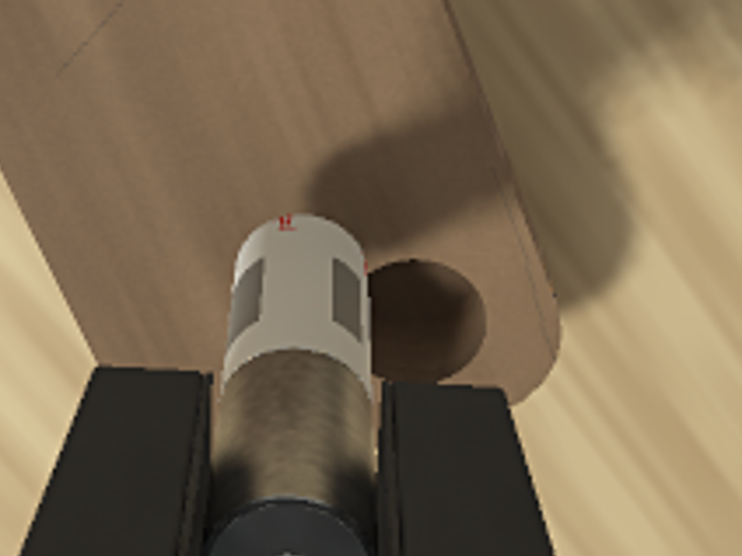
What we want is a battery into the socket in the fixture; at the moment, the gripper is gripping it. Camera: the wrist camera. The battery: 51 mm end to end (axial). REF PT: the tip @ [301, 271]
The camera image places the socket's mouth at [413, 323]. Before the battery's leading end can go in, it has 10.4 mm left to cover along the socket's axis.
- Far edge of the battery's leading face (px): [303, 328]
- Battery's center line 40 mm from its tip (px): [292, 495]
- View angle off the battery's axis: 28°
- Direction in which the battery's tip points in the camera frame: [0.08, -0.38, 0.92]
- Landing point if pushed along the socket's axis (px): [303, 228]
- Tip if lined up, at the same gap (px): [418, 371]
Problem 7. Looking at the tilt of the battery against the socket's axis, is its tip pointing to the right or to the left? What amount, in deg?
0°
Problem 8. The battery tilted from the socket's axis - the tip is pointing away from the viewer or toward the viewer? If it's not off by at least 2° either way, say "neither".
neither
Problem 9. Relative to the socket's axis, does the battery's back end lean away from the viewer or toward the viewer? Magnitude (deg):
0°
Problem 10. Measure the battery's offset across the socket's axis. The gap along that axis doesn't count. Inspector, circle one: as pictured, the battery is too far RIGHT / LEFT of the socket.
Left
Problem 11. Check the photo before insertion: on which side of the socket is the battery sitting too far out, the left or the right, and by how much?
The left, 12 mm
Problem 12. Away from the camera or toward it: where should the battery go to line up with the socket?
Away from it
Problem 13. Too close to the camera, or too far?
Too close.
